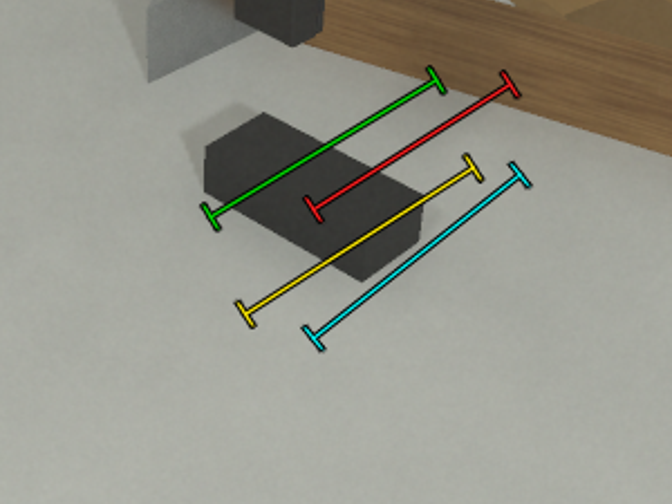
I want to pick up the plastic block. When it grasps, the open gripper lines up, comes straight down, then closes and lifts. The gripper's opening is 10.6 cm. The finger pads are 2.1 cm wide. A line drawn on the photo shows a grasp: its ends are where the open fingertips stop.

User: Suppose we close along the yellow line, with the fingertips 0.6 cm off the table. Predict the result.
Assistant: It's held firmly, and lifts cleanly.
